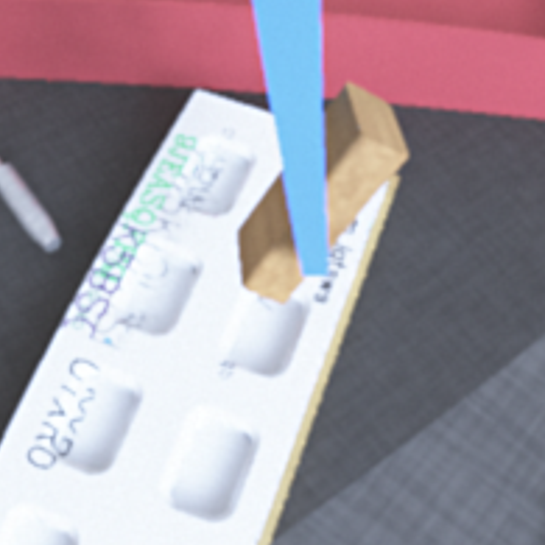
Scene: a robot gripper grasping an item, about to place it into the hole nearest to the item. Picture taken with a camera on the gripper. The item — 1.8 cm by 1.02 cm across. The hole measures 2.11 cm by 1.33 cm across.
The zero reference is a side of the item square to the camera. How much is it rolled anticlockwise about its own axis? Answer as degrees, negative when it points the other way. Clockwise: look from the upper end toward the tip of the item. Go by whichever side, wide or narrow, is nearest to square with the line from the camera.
28
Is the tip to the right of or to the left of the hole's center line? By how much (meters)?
0.0022 m left
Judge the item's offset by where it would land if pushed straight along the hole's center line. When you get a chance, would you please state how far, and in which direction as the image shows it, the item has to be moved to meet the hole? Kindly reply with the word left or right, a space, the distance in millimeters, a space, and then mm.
right 2.2 mm
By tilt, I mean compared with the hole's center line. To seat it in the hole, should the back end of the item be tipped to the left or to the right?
left
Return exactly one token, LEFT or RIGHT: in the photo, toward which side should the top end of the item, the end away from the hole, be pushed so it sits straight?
LEFT
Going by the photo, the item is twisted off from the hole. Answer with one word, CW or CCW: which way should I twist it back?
CW
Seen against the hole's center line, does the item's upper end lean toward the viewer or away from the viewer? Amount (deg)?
21 degrees away
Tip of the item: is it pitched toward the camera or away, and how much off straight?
Toward, 21°
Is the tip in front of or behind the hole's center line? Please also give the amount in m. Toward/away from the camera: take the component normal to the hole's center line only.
0.0048 m in front
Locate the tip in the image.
(260, 265)
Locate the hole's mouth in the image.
(266, 325)
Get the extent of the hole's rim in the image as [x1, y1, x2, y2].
[228, 283, 303, 370]
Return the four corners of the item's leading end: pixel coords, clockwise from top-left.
(235, 226), (278, 244), (287, 307), (241, 289)
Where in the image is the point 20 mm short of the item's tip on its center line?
(317, 192)
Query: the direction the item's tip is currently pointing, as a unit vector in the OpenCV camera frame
[-0.61, 0.68, 0.41]
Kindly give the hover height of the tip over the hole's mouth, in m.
0.0345
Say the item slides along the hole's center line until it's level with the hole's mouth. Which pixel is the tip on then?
(255, 343)
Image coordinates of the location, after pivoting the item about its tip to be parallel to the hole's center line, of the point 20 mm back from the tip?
(265, 205)
